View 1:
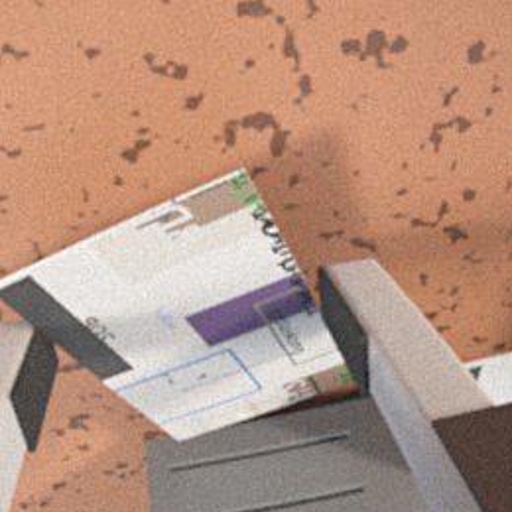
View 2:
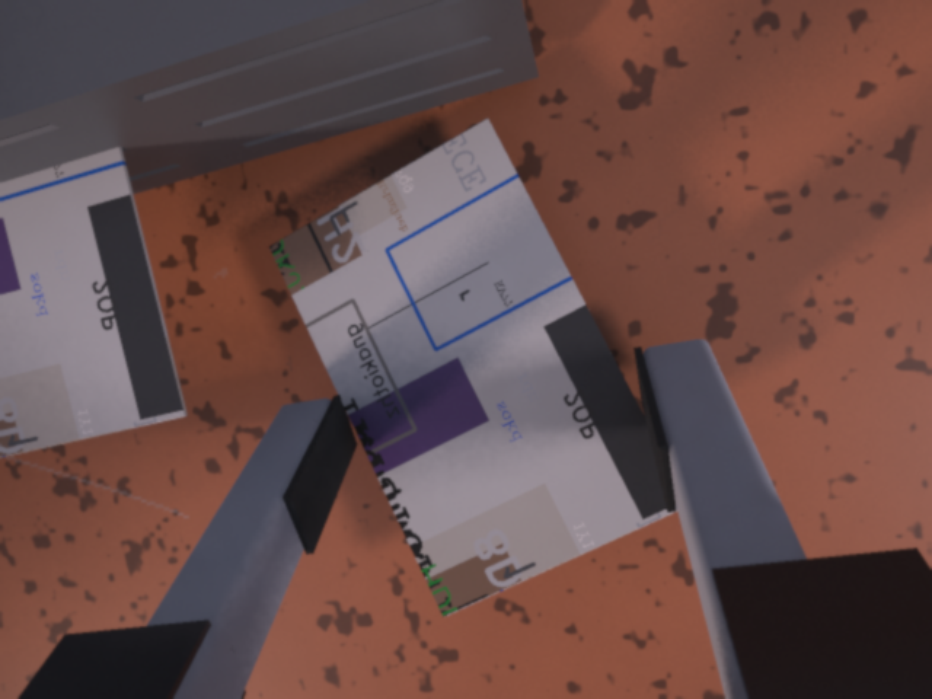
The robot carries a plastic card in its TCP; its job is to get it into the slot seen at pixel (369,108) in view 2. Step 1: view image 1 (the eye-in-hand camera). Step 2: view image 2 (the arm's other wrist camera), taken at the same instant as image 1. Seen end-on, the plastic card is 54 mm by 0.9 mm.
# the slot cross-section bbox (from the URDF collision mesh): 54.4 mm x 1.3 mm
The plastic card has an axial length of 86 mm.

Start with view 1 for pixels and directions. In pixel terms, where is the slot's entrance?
(258, 452)

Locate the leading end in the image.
(264, 411)

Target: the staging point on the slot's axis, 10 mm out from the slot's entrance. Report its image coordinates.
(255, 436)

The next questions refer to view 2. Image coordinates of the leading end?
(375, 184)

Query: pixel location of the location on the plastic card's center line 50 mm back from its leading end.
(481, 397)

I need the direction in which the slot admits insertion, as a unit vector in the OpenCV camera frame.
[-0.23, -0.97, -0.04]

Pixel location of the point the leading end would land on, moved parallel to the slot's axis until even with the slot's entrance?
(360, 119)

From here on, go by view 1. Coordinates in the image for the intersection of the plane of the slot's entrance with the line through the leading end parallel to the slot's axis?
(268, 435)

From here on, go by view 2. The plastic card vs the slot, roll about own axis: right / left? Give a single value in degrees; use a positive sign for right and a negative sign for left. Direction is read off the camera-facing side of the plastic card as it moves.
0

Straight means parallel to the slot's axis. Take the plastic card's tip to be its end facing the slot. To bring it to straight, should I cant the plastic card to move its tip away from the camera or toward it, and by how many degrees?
Tip toward the camera, 10°

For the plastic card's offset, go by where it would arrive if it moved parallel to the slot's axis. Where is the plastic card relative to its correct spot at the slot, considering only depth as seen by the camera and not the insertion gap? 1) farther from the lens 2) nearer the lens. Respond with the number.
1

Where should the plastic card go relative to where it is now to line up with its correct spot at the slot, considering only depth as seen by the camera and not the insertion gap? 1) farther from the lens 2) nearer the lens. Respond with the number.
2

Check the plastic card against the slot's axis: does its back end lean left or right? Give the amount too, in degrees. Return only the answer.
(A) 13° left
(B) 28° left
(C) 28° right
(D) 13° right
D

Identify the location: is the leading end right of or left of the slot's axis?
Left

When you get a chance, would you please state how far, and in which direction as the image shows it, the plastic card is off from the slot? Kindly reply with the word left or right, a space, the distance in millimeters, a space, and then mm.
left 2.3 mm

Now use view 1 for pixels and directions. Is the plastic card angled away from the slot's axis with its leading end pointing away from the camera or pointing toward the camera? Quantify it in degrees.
Away, 7°

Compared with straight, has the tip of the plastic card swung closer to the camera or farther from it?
farther
